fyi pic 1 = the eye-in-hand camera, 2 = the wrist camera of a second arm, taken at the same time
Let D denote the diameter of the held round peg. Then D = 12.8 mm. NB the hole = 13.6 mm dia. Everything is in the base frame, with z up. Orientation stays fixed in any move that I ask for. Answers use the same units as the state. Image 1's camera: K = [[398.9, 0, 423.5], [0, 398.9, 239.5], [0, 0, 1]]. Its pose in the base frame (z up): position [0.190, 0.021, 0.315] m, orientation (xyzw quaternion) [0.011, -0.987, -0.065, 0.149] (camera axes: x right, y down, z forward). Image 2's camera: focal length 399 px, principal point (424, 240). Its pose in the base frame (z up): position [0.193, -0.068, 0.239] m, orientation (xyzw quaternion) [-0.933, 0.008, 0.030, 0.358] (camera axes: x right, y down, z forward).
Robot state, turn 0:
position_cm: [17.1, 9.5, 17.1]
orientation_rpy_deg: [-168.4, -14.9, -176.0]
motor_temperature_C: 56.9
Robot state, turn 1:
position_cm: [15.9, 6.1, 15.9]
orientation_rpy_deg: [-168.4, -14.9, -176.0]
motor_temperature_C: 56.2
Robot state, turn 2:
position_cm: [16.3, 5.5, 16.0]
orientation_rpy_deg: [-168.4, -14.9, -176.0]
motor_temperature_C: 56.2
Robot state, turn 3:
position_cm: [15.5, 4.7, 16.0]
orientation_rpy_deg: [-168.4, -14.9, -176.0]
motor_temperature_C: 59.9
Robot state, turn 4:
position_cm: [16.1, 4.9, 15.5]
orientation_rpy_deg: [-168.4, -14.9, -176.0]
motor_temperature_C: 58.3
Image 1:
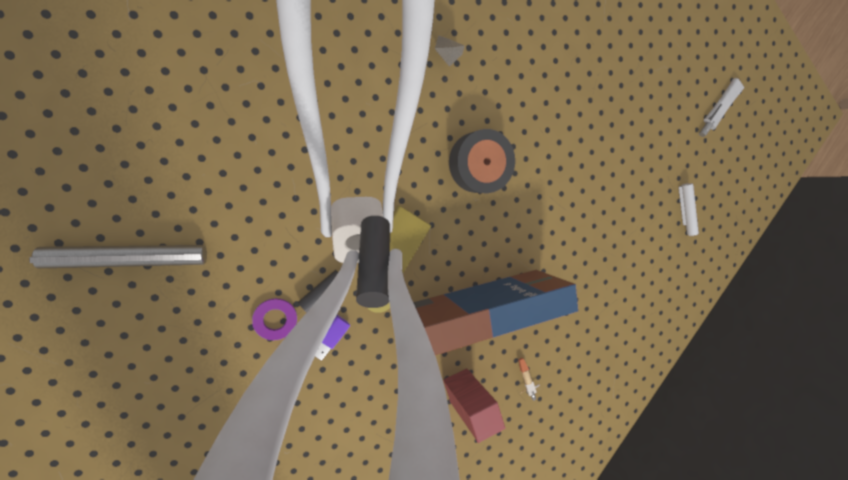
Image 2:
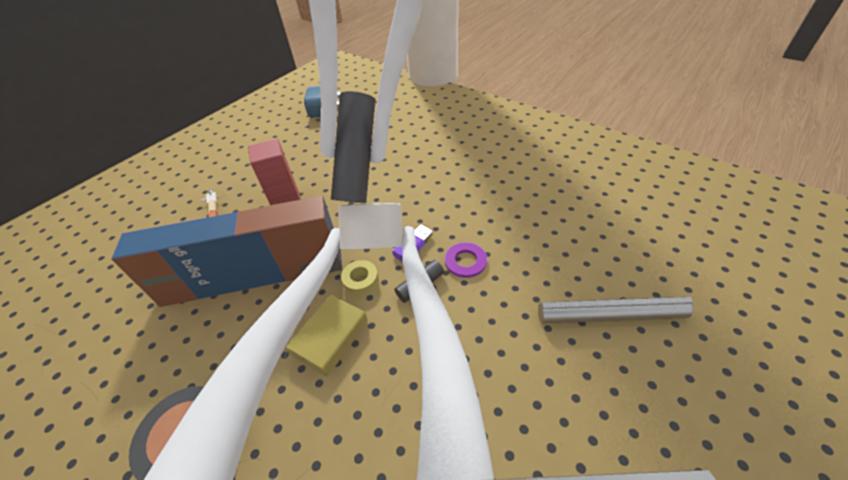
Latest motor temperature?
58.3 C
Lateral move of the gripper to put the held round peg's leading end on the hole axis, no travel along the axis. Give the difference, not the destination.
[0.5, 1.0, -1.1]
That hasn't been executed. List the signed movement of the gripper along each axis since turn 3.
[0.6, 0.2, -0.5]
